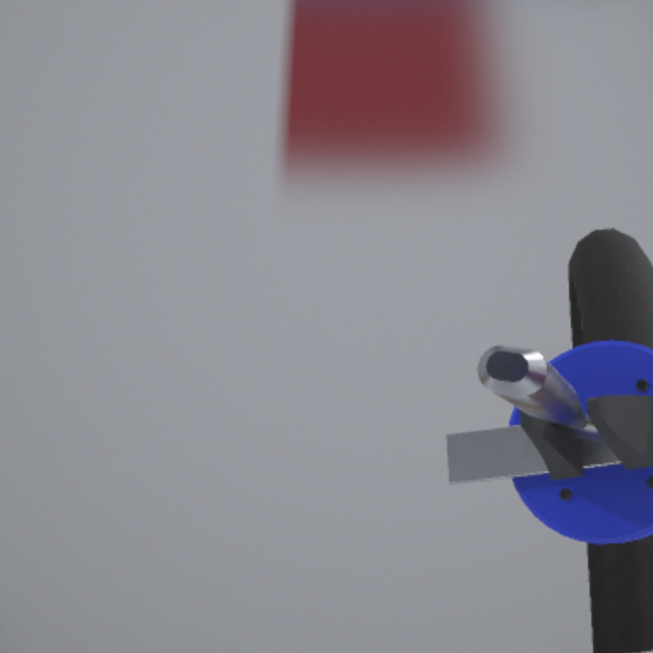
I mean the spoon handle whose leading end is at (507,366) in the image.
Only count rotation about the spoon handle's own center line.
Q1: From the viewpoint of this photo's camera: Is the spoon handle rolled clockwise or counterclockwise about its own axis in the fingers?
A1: Clockwise
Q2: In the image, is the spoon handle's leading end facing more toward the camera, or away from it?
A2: Toward
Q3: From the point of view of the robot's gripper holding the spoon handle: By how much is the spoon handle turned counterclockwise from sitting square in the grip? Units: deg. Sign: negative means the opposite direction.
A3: 17
